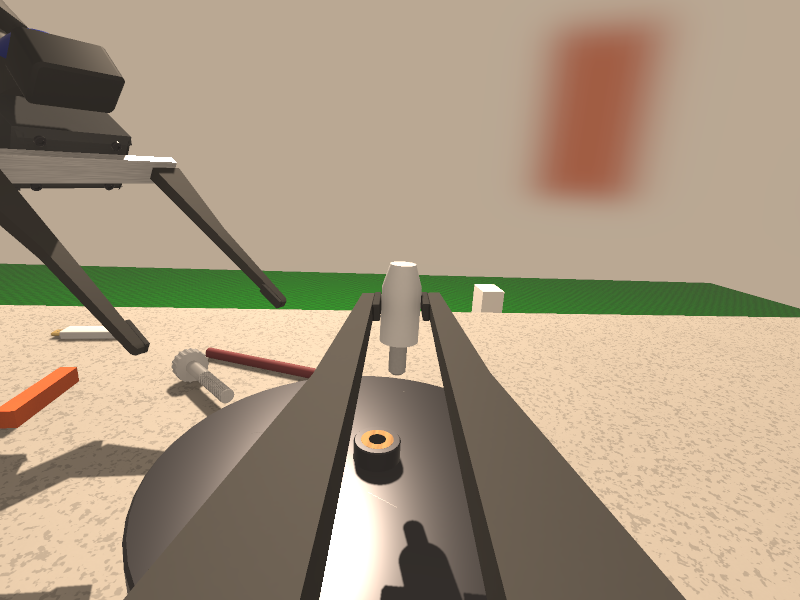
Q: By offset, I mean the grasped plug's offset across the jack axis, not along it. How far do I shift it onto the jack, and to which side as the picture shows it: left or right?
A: 5.1 mm to the left
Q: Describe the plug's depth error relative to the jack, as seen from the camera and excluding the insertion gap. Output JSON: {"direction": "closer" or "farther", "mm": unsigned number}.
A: {"direction": "farther", "mm": 0.9}
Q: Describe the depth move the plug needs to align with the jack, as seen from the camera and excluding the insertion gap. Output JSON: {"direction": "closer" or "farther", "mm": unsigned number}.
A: {"direction": "closer", "mm": 0.9}
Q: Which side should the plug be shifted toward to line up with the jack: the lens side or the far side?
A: the lens side
